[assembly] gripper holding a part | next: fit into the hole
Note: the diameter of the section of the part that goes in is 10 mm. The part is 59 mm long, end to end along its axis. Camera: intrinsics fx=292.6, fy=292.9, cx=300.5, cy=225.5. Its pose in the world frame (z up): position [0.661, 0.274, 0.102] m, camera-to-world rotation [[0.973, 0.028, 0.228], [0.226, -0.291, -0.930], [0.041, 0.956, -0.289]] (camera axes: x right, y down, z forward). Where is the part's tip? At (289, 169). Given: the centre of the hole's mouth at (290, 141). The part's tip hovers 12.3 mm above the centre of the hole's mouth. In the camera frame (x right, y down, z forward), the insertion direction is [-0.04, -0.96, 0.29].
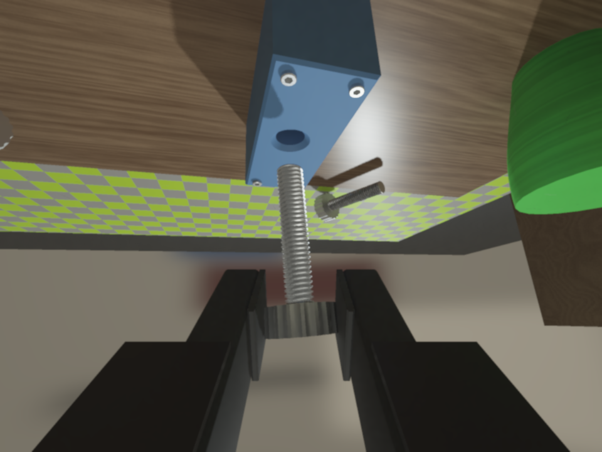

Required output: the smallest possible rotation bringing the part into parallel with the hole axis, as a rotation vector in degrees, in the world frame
[2, -2, 0]
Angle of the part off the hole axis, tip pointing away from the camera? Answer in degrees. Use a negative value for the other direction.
+1
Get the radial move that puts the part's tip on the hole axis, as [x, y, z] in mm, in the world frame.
[0.7, 0.4, 0.0]
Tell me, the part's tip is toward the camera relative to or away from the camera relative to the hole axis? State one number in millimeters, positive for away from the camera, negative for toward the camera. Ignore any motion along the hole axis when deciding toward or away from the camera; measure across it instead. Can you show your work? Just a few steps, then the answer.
Tip at (289, 169), hole at (290, 141)
Gap along the axis ≈ 12.3 mm
Pushed straight in, it lands at (288, 141)
Its miss has a component of 0.4 px away from the camera
Scale that way ≈ 1.44 px/mm
Offset = 0.4 / 1.44 = 0.3 mm
=> +0.3
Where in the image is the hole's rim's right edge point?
(305, 141)
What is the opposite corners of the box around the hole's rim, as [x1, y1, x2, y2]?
[275, 132, 304, 149]
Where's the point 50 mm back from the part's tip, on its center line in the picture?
(299, 304)
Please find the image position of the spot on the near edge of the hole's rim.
(290, 132)
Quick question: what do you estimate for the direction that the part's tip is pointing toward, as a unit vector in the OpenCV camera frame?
[-0.08, -0.95, 0.31]
